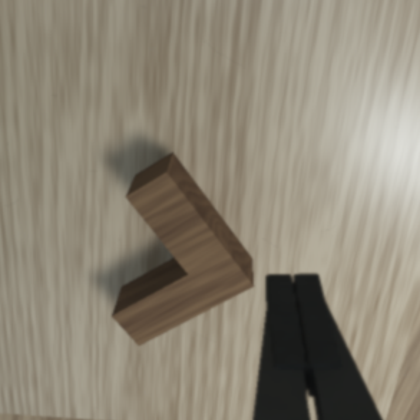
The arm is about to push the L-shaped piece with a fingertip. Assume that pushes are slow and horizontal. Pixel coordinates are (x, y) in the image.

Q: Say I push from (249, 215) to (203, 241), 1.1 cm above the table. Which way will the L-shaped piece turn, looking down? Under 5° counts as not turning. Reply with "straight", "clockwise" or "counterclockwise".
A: straight
